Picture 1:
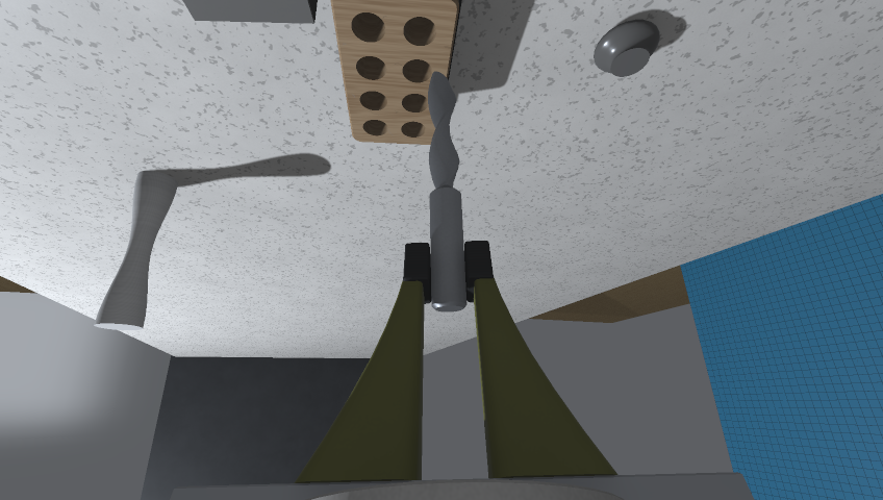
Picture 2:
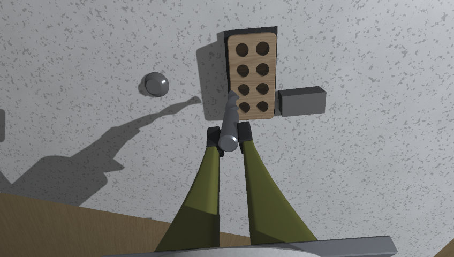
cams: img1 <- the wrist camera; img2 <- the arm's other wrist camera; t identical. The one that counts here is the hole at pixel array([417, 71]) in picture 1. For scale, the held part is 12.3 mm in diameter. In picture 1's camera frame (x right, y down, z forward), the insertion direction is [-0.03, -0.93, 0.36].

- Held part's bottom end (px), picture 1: [441, 80]
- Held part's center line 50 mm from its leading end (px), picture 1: [444, 180]
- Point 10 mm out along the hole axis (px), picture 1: [417, 89]
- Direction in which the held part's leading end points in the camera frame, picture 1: [-0.03, -0.93, 0.36]
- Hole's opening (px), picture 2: [243, 90]
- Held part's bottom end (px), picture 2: [233, 94]
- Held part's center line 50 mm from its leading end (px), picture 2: [231, 112]
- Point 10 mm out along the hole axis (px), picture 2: [243, 92]
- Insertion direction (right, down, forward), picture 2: [0.06, -0.45, 0.89]
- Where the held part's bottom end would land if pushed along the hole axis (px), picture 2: [234, 92]
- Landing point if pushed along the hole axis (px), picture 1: [441, 68]
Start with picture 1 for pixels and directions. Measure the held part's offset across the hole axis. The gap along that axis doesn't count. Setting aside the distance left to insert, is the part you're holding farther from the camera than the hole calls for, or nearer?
Nearer
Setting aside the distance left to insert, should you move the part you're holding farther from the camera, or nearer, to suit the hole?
Farther
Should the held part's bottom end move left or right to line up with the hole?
Left
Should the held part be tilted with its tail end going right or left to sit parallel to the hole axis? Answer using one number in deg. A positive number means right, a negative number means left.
0
